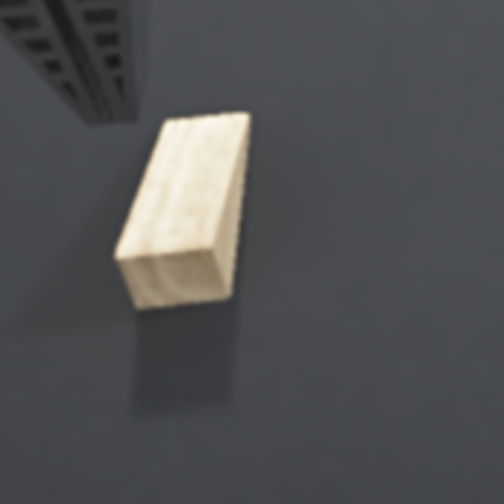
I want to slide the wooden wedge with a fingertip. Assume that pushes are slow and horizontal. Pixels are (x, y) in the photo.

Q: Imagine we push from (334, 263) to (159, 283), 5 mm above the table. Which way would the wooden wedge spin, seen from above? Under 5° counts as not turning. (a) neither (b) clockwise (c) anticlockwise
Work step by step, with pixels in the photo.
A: In the photo, it goes mostly left.
The center of mass is at (188, 213). Projected to the push's height, it's at (190, 219).
The push's line passes below the center of mass.
Pushing left, below the center of mass, turns it clockwise.
Answer: b
